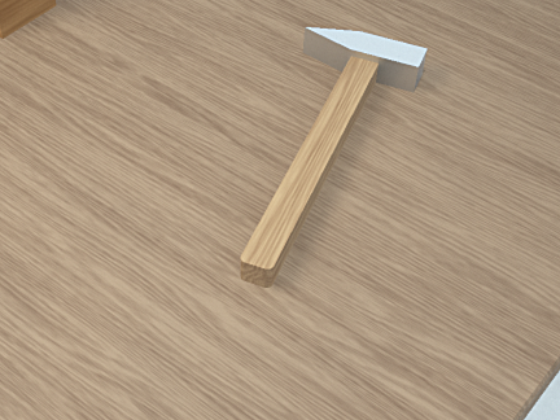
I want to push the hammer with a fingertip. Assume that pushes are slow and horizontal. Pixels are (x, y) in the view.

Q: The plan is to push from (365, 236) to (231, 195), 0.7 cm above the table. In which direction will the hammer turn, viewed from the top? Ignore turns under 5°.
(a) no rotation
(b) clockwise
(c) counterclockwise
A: b
